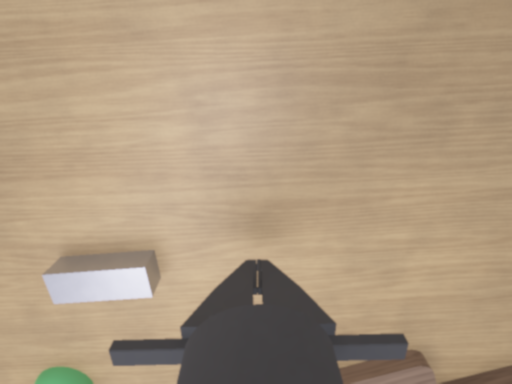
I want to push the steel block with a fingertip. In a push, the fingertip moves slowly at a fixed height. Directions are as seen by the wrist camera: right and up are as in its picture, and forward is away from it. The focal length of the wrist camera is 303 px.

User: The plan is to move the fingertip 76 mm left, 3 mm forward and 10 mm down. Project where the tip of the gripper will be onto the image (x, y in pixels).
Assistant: (135, 276)

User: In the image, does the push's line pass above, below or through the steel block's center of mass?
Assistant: Through it

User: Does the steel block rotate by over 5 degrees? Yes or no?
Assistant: No

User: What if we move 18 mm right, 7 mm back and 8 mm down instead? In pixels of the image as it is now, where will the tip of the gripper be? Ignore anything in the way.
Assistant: (287, 277)
